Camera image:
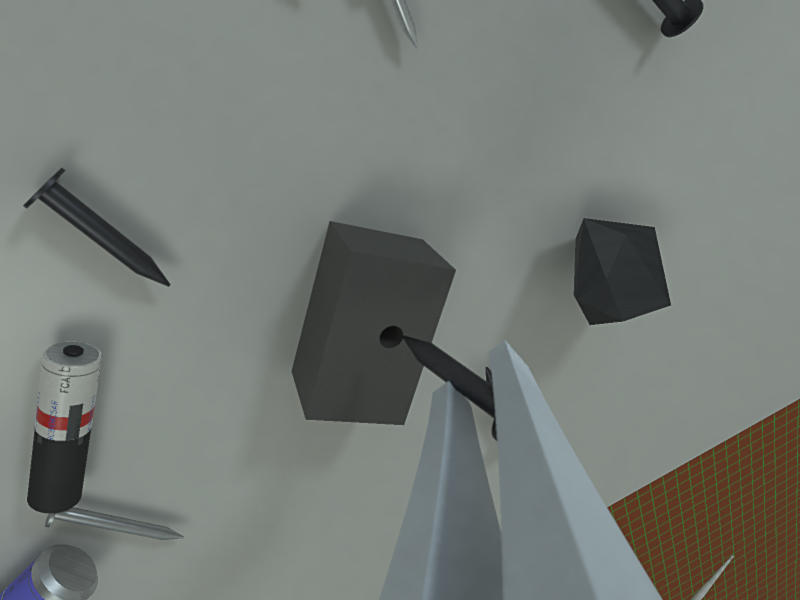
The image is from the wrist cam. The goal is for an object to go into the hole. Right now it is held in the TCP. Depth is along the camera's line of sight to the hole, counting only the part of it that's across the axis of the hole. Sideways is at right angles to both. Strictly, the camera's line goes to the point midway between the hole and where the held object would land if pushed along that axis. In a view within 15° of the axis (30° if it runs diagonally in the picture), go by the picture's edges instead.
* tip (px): (403, 336)
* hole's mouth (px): (391, 337)
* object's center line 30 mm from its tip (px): (486, 396)
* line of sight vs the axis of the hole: 33°
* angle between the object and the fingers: 43°
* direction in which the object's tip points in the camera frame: [-0.63, -0.41, 0.66]
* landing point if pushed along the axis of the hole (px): (390, 317)
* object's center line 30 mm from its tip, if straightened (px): (447, 399)
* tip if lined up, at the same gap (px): (404, 357)

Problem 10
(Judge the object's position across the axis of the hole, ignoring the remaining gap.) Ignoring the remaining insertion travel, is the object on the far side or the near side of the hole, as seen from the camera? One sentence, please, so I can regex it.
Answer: It is on the near side.

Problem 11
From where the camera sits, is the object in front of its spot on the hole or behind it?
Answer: in front

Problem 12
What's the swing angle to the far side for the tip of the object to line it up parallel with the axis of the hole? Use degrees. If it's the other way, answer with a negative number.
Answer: 15

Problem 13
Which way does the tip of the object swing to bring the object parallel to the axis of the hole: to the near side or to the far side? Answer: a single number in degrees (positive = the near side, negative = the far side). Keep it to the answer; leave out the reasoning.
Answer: -15

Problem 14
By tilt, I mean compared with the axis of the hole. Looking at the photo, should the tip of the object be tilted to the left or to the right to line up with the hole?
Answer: To the right.

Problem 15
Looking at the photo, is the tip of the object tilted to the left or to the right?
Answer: To the left.
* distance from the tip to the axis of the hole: 6.3 mm
